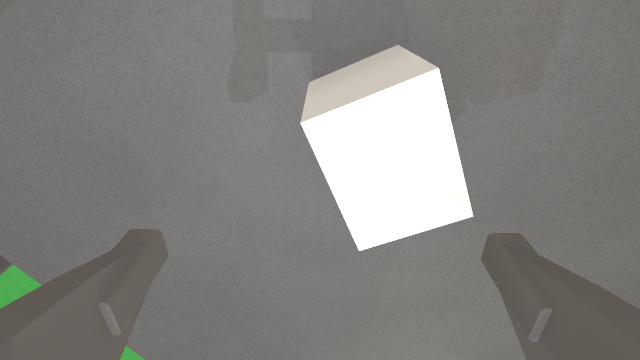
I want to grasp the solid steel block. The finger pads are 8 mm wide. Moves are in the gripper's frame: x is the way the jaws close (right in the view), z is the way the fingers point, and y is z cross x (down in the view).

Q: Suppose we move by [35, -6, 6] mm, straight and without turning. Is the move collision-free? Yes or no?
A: Yes

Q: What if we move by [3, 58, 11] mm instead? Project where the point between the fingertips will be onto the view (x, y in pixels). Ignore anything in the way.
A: [330, 339]

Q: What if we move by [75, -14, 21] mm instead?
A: [548, 173]
